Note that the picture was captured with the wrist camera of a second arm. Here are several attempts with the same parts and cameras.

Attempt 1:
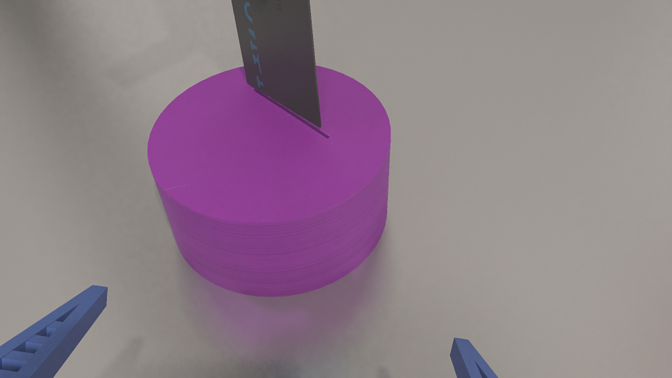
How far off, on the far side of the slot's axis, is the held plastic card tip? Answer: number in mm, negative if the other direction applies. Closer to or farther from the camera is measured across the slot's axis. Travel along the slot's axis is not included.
3.9

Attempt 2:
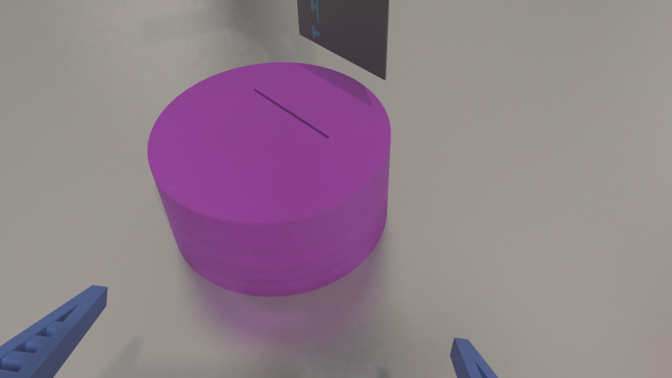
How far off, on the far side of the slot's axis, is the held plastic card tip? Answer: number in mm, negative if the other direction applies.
1.5

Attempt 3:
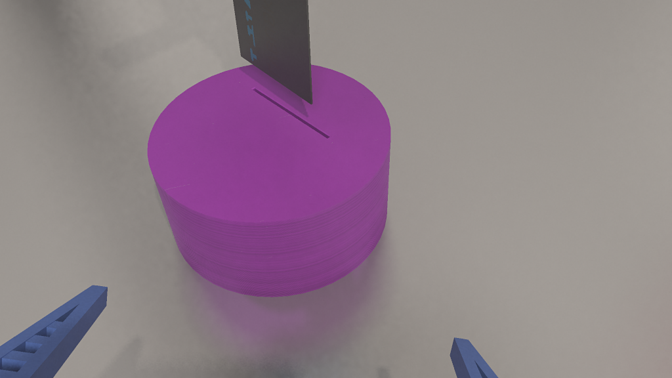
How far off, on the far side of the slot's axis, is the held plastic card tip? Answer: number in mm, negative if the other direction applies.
6.5

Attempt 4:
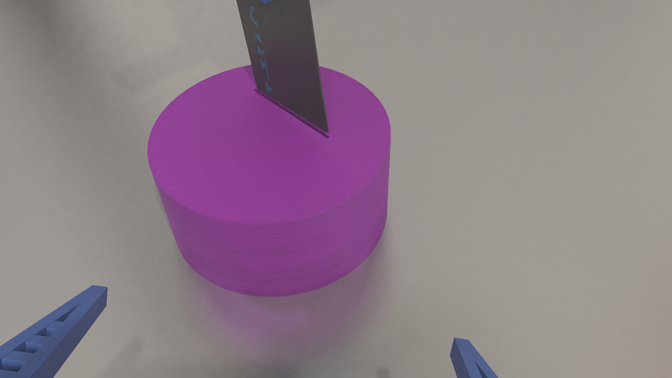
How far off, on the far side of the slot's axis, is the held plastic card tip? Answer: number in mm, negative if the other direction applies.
-2.4
